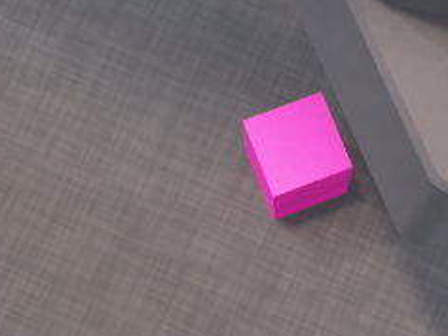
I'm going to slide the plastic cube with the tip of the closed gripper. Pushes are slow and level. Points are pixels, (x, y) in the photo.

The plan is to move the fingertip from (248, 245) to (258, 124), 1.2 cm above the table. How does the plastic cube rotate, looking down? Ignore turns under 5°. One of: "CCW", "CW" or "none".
CW
